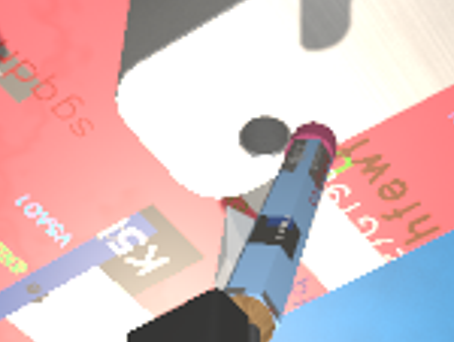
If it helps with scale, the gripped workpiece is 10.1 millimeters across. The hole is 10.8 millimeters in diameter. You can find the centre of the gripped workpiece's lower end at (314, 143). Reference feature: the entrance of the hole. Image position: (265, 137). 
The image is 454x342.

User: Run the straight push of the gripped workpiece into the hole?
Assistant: No. Swing the gripped workpiece's back end 10 degrees to the right and 19 degrees away from the viewer, pivoting on its leading end. Move the gripped workpiece 1.1 cm to the left and 0.6 cm away from the viewer. Then push it straight in.
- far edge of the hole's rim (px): (266, 156)
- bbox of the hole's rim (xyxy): [241, 118, 289, 156]
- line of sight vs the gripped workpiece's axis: 20 degrees
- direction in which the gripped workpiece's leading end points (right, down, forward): [0.20, -0.32, 0.93]
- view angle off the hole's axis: 37 degrees
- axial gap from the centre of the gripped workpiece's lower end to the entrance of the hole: 1.1 cm
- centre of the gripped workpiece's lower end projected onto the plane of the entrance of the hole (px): (311, 111)
